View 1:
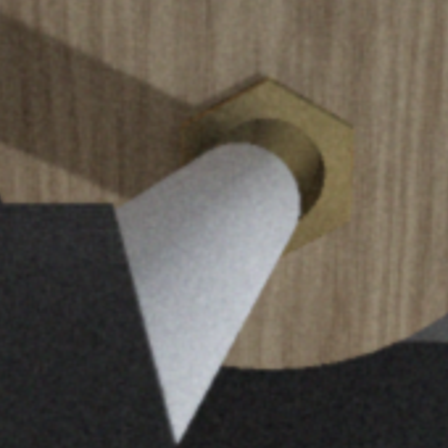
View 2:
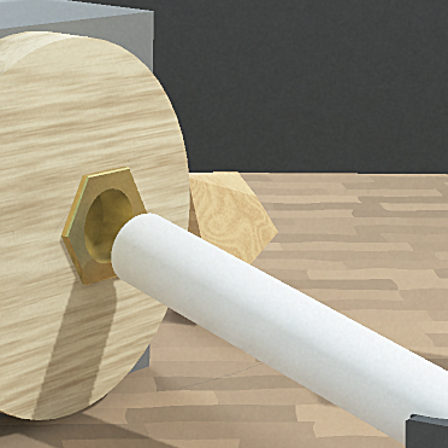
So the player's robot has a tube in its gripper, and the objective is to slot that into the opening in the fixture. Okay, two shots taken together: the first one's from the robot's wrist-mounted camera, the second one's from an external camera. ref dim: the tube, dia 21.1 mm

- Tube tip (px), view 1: (239, 202)
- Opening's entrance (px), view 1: (266, 174)
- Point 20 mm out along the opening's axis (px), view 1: (272, 213)
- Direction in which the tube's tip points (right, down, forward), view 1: [0.19, 0.00, 0.98]
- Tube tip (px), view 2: (141, 248)
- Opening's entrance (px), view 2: (109, 225)
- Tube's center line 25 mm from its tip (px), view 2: (196, 279)
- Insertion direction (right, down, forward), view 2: [-0.85, -0.18, 0.50]
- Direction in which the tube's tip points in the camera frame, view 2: [-0.69, -0.37, 0.62]
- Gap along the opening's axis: 10 mm
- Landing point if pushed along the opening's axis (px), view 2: (112, 242)
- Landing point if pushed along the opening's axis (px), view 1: (237, 182)
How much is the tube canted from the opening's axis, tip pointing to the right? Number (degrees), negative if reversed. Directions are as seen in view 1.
7
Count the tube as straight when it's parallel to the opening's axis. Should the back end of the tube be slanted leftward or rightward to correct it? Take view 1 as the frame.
It should be slanted rightward.
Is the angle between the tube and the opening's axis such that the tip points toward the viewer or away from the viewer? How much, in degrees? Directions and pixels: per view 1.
14° away
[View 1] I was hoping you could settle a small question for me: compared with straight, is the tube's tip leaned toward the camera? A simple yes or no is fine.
No
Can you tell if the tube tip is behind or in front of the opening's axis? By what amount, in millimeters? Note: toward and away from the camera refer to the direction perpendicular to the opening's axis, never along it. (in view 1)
1 mm behind
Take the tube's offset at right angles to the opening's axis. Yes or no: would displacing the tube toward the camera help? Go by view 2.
Yes
